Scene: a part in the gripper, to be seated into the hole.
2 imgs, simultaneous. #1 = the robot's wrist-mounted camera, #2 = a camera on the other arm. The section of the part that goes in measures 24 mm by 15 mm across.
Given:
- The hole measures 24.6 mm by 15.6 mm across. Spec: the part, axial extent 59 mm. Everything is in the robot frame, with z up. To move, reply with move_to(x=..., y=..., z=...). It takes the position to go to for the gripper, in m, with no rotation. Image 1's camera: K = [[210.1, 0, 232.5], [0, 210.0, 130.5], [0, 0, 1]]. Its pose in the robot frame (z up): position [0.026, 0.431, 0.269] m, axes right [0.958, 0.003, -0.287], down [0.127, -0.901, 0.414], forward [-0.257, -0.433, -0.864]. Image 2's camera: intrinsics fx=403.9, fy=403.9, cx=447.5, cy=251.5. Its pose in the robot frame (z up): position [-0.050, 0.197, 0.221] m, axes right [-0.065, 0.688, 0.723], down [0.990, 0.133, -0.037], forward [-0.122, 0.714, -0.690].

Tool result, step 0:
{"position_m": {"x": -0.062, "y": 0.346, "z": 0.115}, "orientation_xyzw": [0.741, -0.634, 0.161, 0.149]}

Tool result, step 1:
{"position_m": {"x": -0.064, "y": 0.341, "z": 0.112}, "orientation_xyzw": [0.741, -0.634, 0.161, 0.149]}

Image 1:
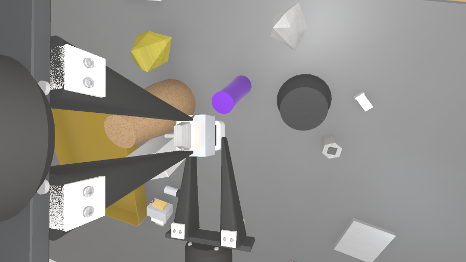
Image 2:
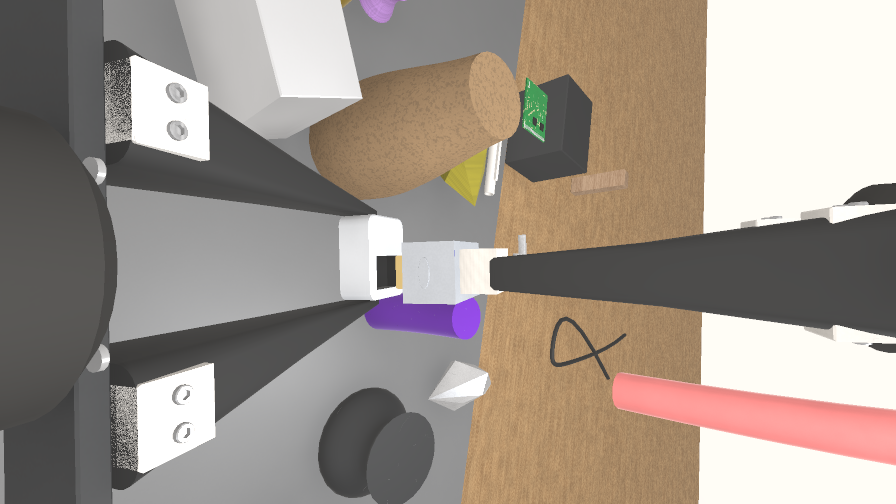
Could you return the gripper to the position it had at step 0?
move_to(x=-0.062, y=0.346, z=0.115)
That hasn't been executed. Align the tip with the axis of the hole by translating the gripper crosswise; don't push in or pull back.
move_to(x=-0.064, y=0.341, z=0.112)
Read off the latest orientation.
[0.741, -0.634, 0.161, 0.149]
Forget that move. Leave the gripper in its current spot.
move_to(x=-0.064, y=0.341, z=0.112)
